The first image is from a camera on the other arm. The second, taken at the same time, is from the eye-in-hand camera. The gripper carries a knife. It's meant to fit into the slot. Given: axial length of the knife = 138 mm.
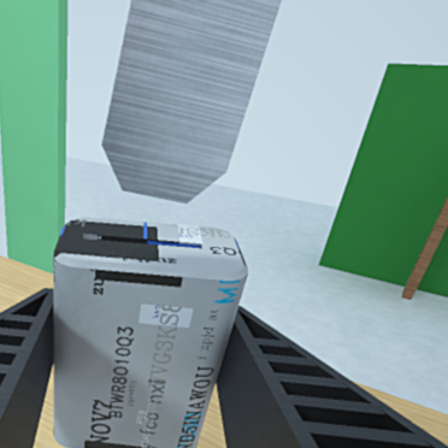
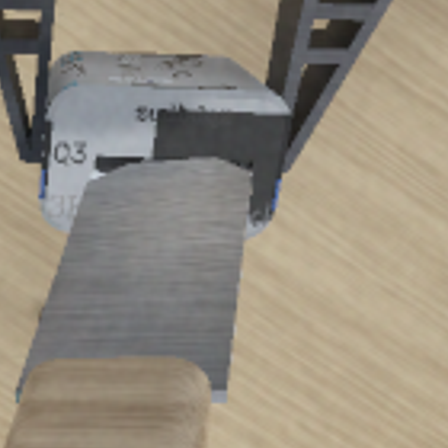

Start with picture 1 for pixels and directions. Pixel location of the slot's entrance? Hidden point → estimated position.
(141, 241)

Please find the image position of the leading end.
(154, 197)

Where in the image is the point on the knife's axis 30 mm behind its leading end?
(196, 37)

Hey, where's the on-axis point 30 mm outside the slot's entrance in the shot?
(159, 101)

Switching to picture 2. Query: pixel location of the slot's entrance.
(172, 166)

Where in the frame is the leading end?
(172, 162)

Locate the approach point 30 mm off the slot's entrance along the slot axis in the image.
(188, 200)

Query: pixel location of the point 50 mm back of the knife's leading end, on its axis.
(139, 305)

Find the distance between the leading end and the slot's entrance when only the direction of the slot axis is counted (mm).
11.7 mm

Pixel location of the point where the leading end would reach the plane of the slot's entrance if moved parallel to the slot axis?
(166, 151)

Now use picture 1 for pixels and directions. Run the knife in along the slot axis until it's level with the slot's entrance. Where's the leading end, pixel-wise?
(147, 246)

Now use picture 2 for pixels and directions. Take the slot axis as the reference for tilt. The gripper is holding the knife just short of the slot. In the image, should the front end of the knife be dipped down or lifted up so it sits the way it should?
down

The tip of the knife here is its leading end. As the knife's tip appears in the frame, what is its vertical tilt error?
Tip tilted up

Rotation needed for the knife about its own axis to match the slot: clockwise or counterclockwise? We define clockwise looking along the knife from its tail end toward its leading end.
Clockwise

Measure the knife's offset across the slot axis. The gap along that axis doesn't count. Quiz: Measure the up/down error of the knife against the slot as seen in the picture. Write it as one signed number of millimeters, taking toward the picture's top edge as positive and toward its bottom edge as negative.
+2.7 mm

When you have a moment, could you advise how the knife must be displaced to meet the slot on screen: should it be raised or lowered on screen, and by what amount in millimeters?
Lowered, 2.7 mm

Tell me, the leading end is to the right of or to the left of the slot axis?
Left

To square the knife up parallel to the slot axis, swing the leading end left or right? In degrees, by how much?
Left, 8 degrees

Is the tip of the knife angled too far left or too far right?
Too far right

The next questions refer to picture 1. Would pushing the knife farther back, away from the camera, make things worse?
No

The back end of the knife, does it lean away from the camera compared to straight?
Yes

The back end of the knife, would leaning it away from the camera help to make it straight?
No

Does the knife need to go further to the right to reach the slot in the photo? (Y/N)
N

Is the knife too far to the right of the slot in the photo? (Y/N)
Y
